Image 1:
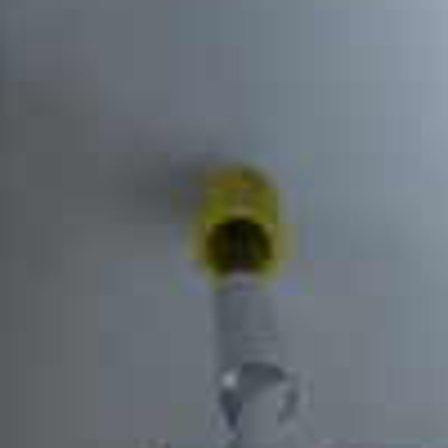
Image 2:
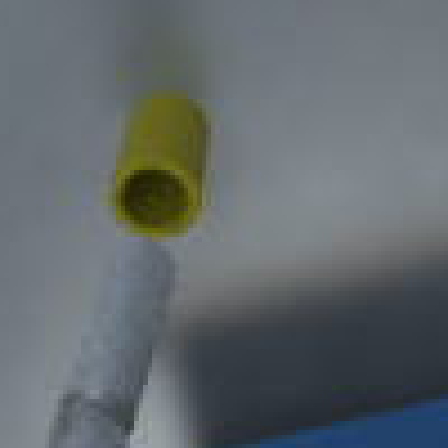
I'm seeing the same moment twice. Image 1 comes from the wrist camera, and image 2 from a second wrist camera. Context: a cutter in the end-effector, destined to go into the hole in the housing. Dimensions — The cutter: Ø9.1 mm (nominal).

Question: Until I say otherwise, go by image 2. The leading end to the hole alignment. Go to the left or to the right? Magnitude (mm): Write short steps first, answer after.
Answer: Leading end at (144, 265), hole at (154, 200)
Gap along the axis ≈ 20.8 mm
Pushed straight in, it lands at (157, 196)
Its miss has a component of 2.6 px to the right
Scale that way ≈ 6.57 px/mm
Offset = 2.6 / 6.57 = 0.4 mm
So: 0.4 mm left
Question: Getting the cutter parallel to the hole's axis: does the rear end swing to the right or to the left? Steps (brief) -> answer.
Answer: Leading end at (144, 265)
30 mm back along its center line: (106, 384)
If it were straight, that would be at (120, 391)
The difference has a component of 14.9 px to the left
At about 8.32 px/mm, that's 14.9 / 8.32 = 1.8 mm
Its rear end leans asin(1.8 / 30) = 3° that way, so its leading end points to the right
So: right
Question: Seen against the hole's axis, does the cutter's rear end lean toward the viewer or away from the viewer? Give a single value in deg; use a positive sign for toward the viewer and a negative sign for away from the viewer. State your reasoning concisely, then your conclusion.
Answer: Leading end at (144, 265)
30 mm back along its center line: (106, 384)
If it were straight, that would be at (120, 391)
The difference has a component of 3.7 px toward the viewer
At about 6.69 px/mm, that's 3.7 / 6.69 = 0.6 mm
Its rear end leans asin(0.6 / 30) = 1° that way, so its leading end points away from the viewer
So: 1
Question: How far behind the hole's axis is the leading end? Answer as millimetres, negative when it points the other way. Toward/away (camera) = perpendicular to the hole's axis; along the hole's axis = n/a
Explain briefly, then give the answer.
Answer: Image 2: leading end at (144, 265), hole at (154, 200)
Image 1: leading end at (240, 299), hole at (238, 248)
Let g be the gap along the axis, d the offset away from image 2's camera, and s the offset to the right in image 2
s ≈ 0.4 mm
In image 2 it looks 9.1 mm out along the axis: 0.47 g + 0.88 d = 9.1
In image 1 it looks 7.3 mm out along the axis: 0.31 g - 0.62 d + 0.72 s = 7.3
Solving: g = 20.9 mm, d = -0.8 mm
So: -0.8
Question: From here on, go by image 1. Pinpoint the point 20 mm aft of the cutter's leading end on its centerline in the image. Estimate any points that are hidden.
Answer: (248, 346)
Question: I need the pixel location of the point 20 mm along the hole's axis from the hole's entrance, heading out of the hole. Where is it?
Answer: (238, 291)
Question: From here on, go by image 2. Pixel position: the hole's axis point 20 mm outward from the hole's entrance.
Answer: (141, 267)
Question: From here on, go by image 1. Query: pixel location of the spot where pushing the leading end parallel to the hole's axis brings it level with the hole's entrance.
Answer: (241, 253)
